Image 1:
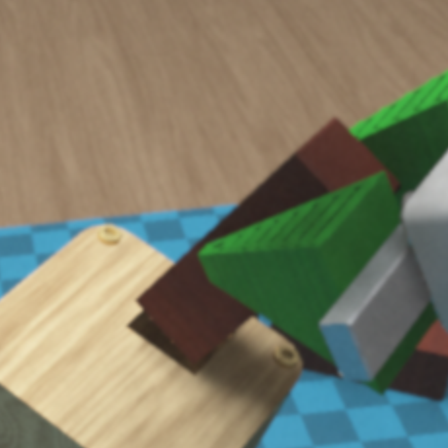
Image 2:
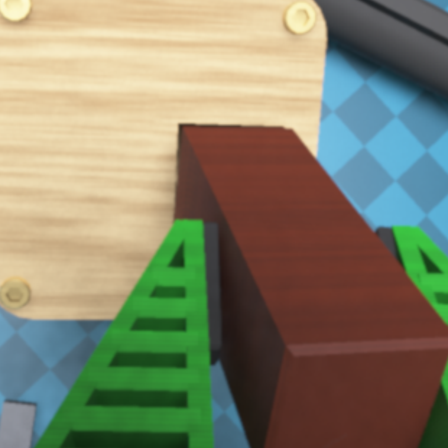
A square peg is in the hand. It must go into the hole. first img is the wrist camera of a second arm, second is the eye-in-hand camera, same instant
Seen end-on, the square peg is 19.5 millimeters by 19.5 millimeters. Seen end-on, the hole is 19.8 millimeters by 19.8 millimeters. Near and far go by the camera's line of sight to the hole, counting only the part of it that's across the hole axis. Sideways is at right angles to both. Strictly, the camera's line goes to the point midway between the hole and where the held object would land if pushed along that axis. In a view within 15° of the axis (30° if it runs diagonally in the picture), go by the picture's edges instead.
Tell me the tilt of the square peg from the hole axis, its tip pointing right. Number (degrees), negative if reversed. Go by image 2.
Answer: -4
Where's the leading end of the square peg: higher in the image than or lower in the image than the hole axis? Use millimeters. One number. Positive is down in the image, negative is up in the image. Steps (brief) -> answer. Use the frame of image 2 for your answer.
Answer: Tip at (229, 175), hole at (228, 177)
Gap along the axis ≈ 4.7 mm
Pushed straight in, it lands at (225, 171)
Its miss has a component of 6.5 px up in the image
Scale that way ≈ 5.31 px/mm
Offset = 6.5 / 5.31 = 1.2 mm
Answer: -1.2
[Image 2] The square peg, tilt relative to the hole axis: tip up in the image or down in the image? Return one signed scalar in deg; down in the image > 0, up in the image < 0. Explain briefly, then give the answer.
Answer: Tip at (229, 175)
50 mm back along its center line: (330, 364)
If it were straight, that would be at (312, 252)
The difference has a component of 119.9 px down in the image
At about 8.09 px/mm, that's 119.9 / 8.09 = 14.8 mm
Its back end leans asin(14.8 / 50) = 17° that way, so its tip points up in the image
Answer: -17
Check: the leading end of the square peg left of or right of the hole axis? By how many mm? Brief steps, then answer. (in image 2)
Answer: Tip at (229, 175), hole at (228, 177)
Gap along the axis ≈ 4.7 mm
Pushed straight in, it lands at (225, 171)
Its miss has a component of 3.1 px left
Scale that way ≈ 5.32 px/mm
Offset = 3.1 / 5.32 = 0.6 mm
Answer: left, 0.6 mm
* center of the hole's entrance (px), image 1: (181, 328)
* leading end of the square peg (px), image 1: (182, 313)
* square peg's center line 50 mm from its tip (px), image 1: (324, 191)
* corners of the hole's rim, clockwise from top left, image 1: (125, 326), (169, 283), (237, 330), (194, 376)
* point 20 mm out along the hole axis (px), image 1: (209, 271)
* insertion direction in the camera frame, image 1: [-0.19, 0.66, 0.73]
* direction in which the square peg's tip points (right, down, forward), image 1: [-0.46, 0.50, 0.73]
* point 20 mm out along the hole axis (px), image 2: (251, 199)
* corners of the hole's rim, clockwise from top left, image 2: (177, 122), (284, 126), (276, 229), (173, 228)
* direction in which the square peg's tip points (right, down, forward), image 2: [-0.17, -0.49, 0.86]
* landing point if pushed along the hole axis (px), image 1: (176, 326)
